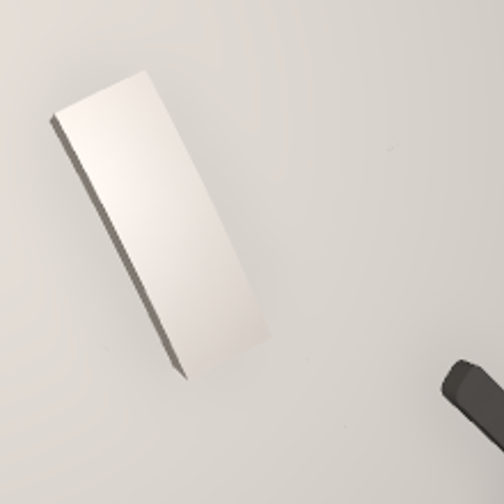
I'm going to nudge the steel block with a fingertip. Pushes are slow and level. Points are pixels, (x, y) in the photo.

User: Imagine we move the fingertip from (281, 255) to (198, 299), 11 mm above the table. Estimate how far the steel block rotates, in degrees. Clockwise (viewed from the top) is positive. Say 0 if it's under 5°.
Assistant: 24
